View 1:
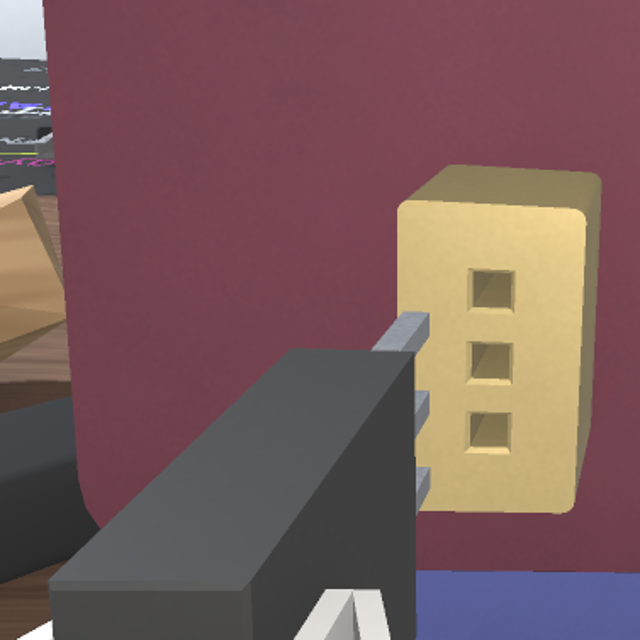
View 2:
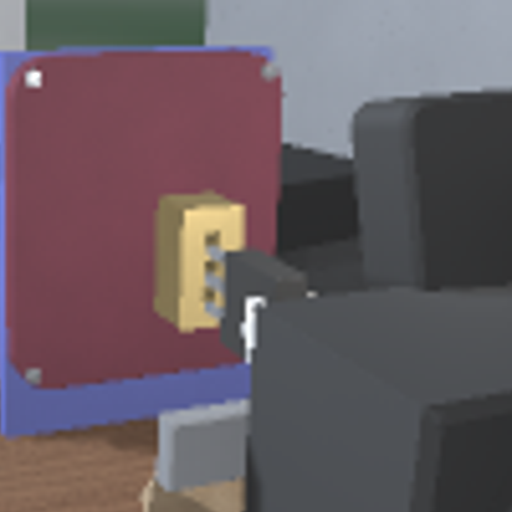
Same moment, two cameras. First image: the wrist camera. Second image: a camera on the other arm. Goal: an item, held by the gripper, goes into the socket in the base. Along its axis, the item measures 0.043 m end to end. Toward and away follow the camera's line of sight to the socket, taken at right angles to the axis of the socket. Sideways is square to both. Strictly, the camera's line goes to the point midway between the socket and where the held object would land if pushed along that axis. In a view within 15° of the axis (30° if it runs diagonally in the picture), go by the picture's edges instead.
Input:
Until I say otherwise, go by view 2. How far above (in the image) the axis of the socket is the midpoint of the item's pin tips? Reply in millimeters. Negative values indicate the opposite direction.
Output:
-2.9

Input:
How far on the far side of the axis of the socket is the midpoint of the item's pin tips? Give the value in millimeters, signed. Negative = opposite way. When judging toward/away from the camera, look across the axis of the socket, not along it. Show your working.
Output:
View 2: leading end at [209, 278], socket at [211, 268]
View 1: leading end at [416, 402], socket at [489, 363]
Let g be the gap along the axis, d the offset away from view 2's camera, and s the offset downward in view 2
s ≈ 2.9 mm
In view 2 it looks 0.9 mm out along the axis: 0.53 g + 0.85 d - 0.01 s = 0.9
In view 1 it looks -4.5 mm across the axis (right is positive): 0.99 d - 0.15 s = -4.5
Solving: g = 8.3 mm, d = -4.1 mm
Answer: -4.1

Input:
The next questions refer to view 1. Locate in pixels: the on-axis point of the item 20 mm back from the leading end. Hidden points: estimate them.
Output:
[336, 529]

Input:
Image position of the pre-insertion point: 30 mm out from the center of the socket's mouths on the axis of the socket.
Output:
[400, 540]

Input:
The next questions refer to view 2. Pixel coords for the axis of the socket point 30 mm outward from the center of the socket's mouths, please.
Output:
[264, 299]

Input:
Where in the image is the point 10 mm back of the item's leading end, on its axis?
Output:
[226, 289]

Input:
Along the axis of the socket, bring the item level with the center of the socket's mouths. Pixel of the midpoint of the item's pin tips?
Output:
[195, 270]

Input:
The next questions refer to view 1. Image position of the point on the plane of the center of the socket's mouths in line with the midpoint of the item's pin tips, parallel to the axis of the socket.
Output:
[440, 364]
